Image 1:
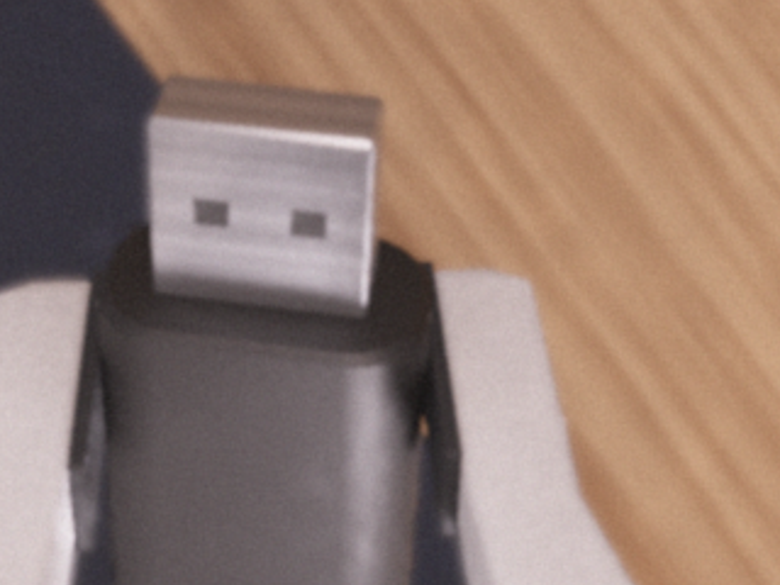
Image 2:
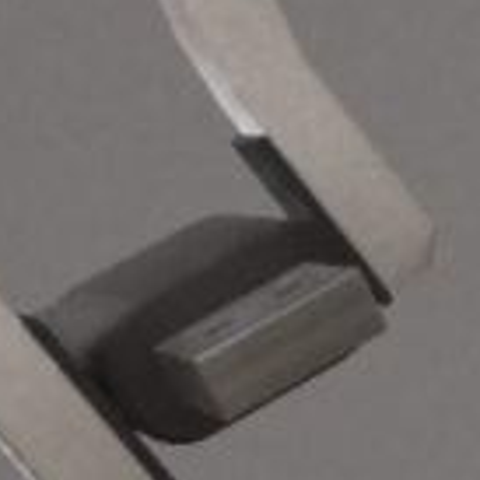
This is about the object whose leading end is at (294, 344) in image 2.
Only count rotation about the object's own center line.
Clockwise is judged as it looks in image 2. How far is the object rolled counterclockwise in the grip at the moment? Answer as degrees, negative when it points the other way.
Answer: -11
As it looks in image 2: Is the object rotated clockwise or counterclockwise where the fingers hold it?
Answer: Clockwise
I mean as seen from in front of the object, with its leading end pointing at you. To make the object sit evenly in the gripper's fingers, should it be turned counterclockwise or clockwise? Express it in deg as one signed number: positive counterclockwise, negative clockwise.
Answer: 11
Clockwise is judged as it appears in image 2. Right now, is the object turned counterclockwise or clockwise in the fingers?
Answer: Clockwise
